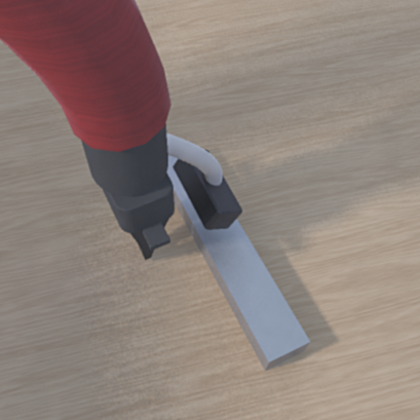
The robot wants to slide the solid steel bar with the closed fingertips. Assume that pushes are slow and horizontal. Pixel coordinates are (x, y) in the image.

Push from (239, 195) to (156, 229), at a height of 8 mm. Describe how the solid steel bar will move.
It slides, and turns counterclockwise by about 35° (seen from above).
